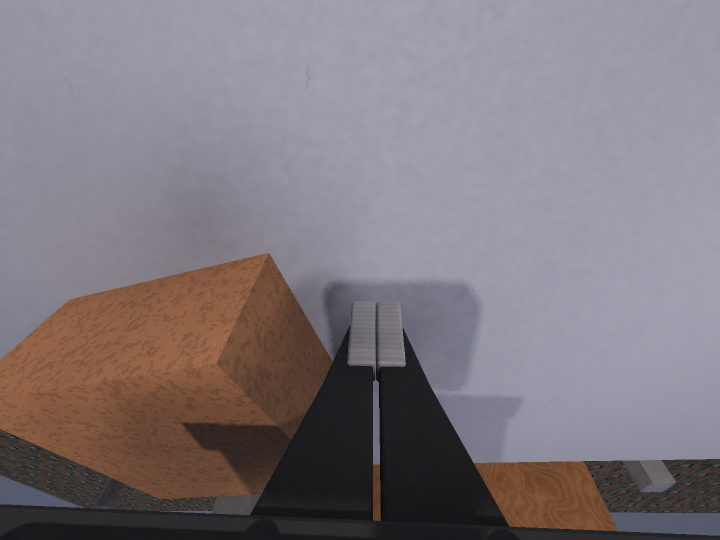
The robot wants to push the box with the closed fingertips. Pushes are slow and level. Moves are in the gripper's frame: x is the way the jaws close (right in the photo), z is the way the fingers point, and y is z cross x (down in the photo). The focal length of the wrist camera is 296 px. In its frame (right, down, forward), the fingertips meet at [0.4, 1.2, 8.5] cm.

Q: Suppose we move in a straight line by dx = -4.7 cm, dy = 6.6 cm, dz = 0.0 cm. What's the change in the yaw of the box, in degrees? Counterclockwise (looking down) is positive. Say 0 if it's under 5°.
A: -15

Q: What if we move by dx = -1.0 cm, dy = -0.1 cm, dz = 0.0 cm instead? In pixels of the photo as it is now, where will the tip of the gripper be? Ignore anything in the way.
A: [340, 308]

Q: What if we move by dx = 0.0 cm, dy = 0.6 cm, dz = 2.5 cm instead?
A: [374, 273]

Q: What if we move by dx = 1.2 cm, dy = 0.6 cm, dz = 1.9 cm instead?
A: [408, 285]

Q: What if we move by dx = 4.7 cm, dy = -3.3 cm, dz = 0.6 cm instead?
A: [584, 197]
